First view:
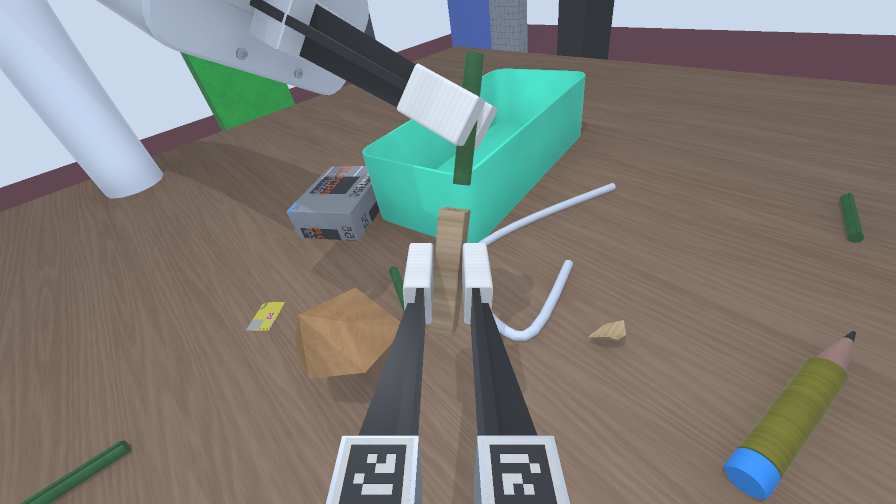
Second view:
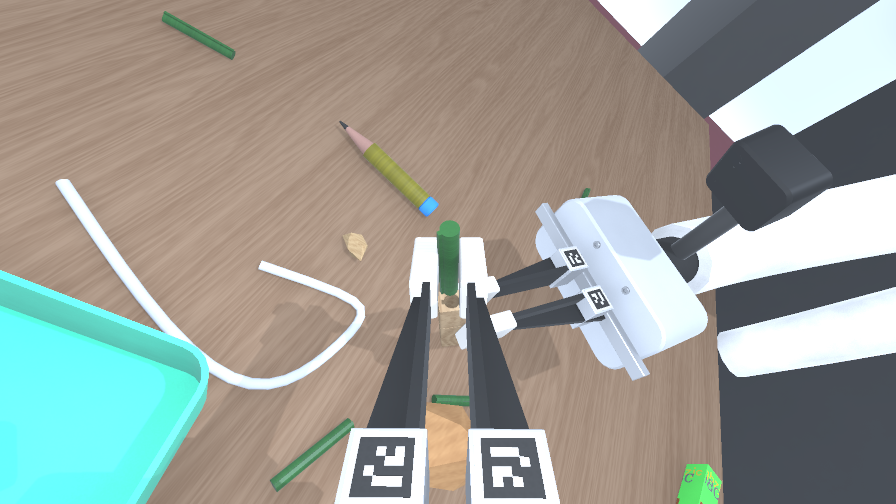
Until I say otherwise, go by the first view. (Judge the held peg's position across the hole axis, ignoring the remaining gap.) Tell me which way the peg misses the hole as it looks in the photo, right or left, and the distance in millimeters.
Right, 1.6 millimeters
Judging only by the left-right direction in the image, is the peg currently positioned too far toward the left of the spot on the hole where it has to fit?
No
